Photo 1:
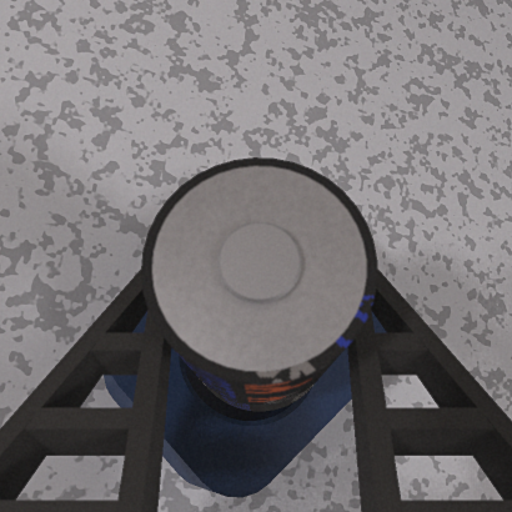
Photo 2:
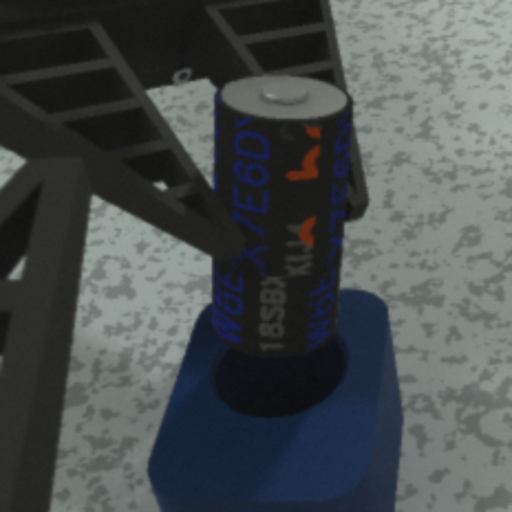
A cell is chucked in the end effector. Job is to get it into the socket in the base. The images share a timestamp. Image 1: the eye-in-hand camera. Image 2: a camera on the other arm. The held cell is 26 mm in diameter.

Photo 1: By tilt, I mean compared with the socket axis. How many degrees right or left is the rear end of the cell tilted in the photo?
15.1° left.
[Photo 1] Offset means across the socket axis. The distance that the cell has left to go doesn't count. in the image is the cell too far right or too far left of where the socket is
too far left
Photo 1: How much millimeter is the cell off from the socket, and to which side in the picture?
1.1 mm to the left
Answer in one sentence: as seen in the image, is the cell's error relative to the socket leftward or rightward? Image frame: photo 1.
Its error is leftward.
